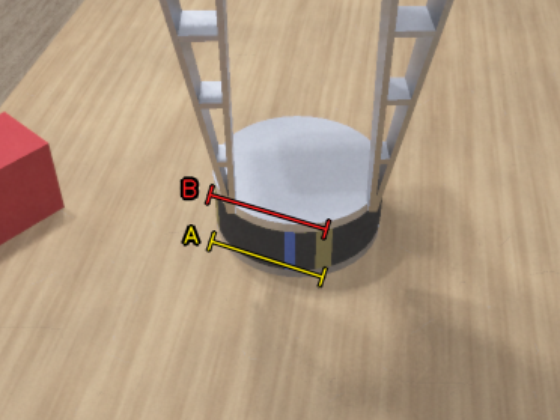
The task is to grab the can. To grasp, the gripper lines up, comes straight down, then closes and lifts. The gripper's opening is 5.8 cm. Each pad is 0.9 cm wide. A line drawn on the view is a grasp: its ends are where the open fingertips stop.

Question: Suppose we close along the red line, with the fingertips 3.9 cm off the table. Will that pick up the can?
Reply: No.
